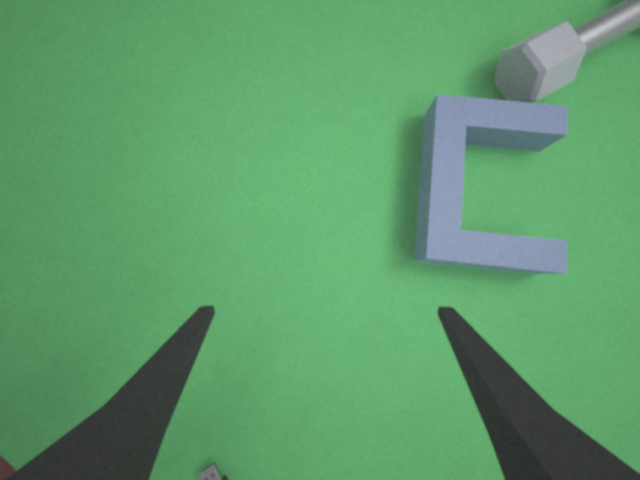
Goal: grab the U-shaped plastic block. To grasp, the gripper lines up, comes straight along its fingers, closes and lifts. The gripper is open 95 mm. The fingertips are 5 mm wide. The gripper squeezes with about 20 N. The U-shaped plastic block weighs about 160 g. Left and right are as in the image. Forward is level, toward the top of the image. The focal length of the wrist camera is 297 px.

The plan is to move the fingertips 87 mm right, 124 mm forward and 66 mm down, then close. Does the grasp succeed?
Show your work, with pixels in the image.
Open fingertips: (382, 117) and (520, 116)
Their height above the table: 42 mm
Way in: clear.
Between the pads: nothing. They close 15 mm short of it.
Answer: No
